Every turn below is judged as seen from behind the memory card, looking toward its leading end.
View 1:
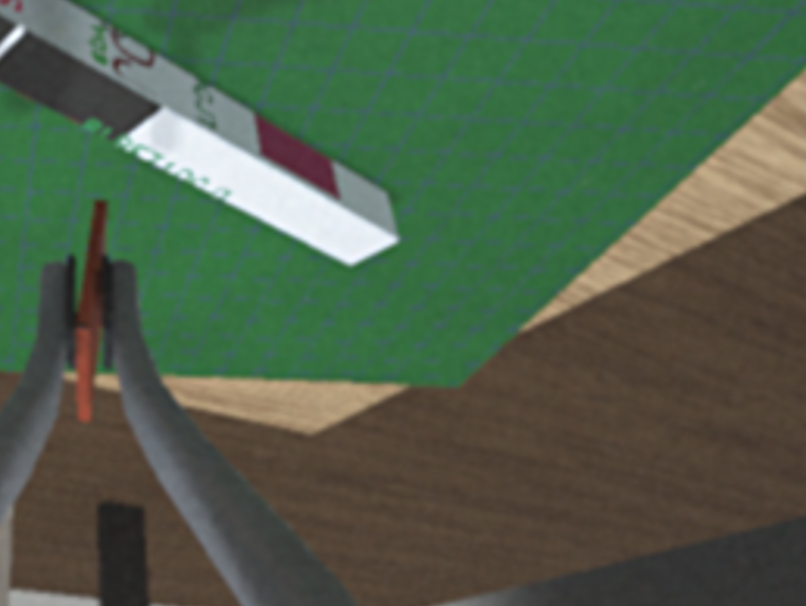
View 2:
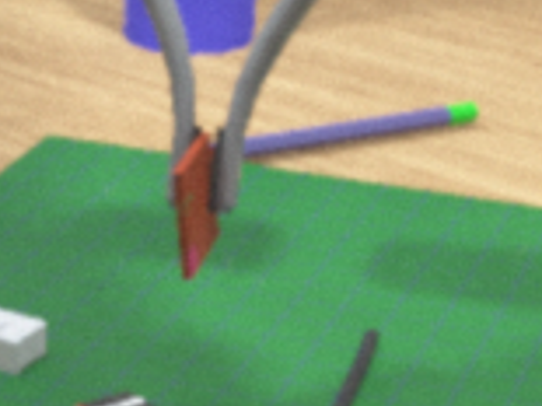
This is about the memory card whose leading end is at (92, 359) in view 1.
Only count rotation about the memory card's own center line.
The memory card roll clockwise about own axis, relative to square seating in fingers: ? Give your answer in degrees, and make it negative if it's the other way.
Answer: 8

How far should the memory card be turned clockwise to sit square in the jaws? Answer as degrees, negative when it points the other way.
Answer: -8
